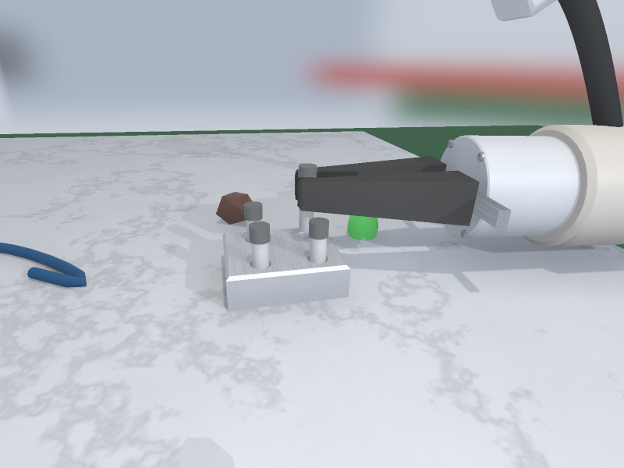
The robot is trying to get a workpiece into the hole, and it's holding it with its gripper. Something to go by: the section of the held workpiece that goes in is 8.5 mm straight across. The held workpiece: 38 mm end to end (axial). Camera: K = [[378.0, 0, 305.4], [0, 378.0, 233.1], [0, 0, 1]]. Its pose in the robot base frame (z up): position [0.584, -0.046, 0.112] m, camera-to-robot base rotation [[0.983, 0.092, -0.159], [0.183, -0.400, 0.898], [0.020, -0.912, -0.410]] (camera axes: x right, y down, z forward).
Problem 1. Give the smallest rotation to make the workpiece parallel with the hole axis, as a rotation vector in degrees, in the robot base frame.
[0, -1, 0]
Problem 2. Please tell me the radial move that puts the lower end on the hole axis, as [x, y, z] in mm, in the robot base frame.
[-0.7, 1.1, 0.0]
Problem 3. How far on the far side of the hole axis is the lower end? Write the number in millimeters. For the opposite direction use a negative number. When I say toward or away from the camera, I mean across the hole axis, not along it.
-1.2
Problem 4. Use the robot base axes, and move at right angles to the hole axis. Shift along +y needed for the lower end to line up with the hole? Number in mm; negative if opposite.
1.1
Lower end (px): (305, 228)
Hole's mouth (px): (305, 235)
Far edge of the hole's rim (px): (305, 232)
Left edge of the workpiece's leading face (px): (299, 228)
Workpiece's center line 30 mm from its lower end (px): (307, 179)
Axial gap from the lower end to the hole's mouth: 4.7 mm
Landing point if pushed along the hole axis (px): (305, 236)
